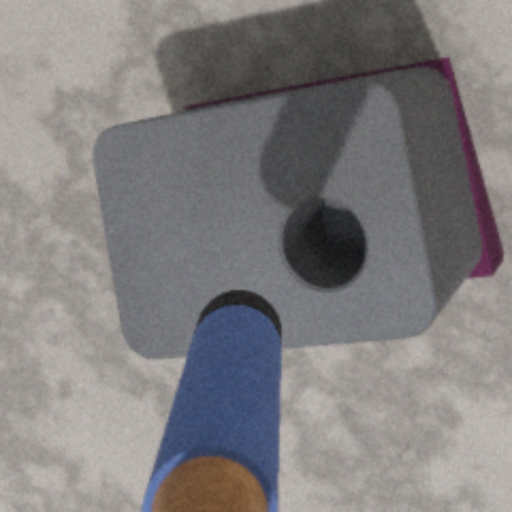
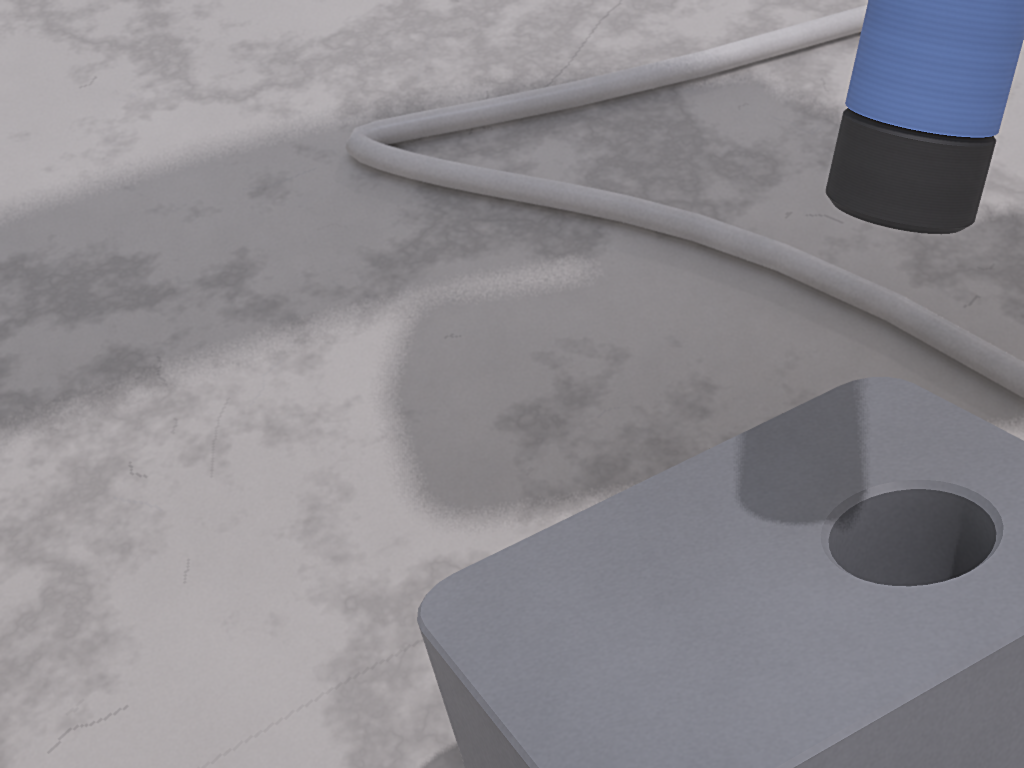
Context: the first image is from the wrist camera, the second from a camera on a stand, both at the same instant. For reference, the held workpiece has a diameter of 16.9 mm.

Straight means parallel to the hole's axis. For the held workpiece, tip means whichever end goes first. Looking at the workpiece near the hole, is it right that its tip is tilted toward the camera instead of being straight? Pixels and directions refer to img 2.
Yes

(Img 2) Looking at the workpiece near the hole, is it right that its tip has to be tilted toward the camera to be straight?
No

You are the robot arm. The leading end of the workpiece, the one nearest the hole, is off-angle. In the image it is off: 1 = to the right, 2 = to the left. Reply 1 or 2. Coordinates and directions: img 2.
2

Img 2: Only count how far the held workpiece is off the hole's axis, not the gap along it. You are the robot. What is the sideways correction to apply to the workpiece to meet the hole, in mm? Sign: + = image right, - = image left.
-2.6 mm

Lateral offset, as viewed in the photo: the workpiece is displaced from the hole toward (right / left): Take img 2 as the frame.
Right

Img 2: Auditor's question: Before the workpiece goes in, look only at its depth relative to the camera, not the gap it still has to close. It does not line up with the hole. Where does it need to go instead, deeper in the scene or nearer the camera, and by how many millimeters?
Deeper in the scene, 5.6 mm
